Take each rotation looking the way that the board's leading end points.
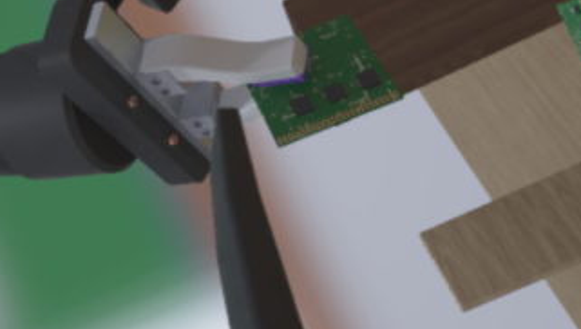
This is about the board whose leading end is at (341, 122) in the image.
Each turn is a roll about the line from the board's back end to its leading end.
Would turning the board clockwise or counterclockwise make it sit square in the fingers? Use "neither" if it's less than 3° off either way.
clockwise
